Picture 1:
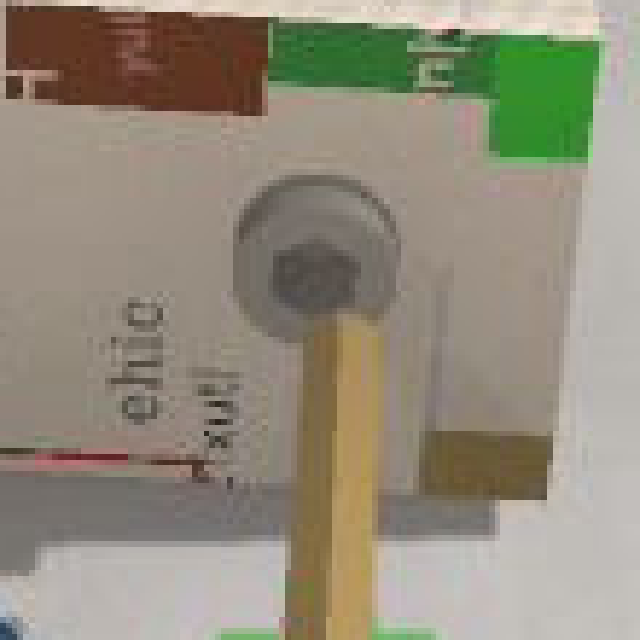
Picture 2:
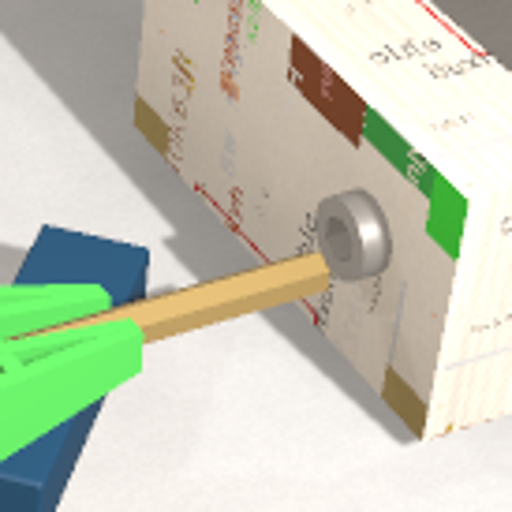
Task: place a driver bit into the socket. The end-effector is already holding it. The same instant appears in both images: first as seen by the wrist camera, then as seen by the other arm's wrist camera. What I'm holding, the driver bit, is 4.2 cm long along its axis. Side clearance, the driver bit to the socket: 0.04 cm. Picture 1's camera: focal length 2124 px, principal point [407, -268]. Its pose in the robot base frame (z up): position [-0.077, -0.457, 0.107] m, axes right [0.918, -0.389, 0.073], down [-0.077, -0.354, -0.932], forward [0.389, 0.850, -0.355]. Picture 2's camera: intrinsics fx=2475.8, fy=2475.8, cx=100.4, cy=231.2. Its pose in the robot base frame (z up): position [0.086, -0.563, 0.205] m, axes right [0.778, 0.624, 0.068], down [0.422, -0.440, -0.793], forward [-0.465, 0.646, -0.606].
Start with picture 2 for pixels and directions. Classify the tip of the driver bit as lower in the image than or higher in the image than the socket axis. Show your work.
Tip at [320, 270], socket at [339, 239]
Gap along the axis ≈ 3.8 mm
Pushed straight in, it lands at [346, 262]
Its miss has a component of 24.1 px down in the image
Scale that way ≈ 8.2 px/mm
Offset = 24.1 / 8.2 = 2.9 mm
Final answer: lower
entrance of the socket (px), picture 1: [314, 278]
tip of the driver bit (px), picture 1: [342, 342]
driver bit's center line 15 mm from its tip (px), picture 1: [334, 506]
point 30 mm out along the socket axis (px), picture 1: [290, 622]
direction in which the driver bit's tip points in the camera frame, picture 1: [0.00, -0.36, 0.93]
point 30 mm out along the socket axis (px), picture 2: [124, 301]
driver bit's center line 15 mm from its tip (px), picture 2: [214, 301]
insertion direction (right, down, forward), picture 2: [0.88, -0.24, 0.41]
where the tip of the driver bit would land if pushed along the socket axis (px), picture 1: [343, 307]
